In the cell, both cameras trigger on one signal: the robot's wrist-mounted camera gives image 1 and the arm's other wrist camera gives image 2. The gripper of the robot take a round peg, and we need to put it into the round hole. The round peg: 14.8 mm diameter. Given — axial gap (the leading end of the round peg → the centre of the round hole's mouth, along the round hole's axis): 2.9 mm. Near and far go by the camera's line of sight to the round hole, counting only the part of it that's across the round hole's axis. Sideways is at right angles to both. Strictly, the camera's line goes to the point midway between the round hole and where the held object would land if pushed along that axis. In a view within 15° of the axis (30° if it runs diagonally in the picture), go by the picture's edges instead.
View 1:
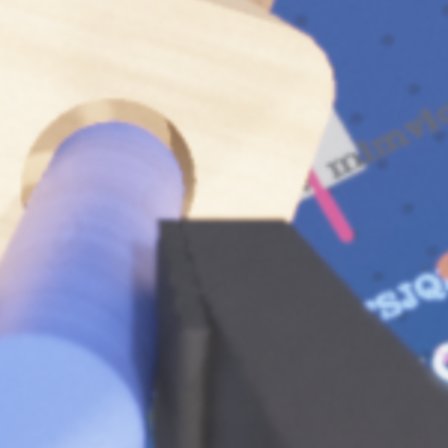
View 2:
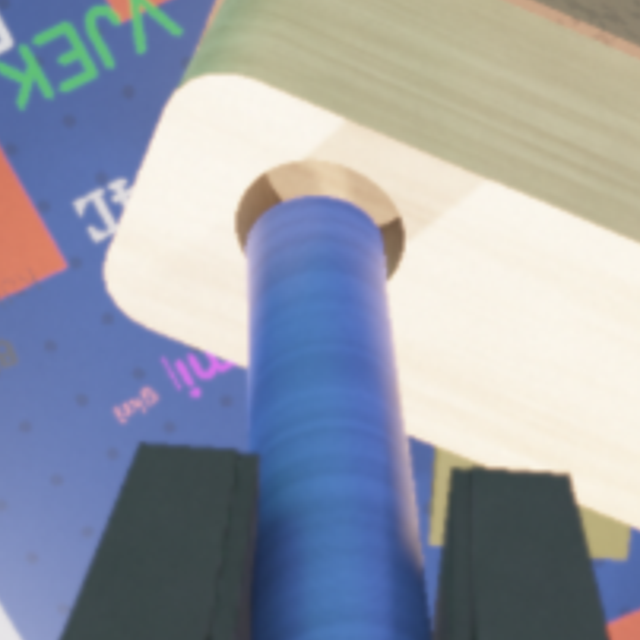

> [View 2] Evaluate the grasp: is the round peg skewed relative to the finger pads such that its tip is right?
no

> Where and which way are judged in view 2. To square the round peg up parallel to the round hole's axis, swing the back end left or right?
left

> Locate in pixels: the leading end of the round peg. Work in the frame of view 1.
(113, 189)

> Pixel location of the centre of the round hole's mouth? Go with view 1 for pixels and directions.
(108, 185)

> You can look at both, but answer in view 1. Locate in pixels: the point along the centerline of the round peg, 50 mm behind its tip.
(60, 352)

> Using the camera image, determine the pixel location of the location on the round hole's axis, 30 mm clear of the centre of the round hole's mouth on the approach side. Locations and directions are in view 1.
(159, 271)

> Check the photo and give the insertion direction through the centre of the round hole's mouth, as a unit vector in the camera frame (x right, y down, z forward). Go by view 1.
[-0.12, -0.29, 0.95]

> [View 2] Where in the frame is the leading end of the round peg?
(314, 250)

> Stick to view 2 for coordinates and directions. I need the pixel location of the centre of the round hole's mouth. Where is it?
(319, 233)

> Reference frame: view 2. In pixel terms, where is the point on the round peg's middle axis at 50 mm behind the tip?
(339, 609)

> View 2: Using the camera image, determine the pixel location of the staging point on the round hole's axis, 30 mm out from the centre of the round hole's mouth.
(260, 412)

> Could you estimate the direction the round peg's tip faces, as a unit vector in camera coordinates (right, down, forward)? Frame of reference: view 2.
[-0.10, -0.51, 0.85]

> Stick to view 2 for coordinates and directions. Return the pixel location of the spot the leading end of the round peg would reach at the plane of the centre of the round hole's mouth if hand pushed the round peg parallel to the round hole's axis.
(319, 235)

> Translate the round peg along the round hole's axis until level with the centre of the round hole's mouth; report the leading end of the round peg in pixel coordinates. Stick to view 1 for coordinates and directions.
(108, 182)
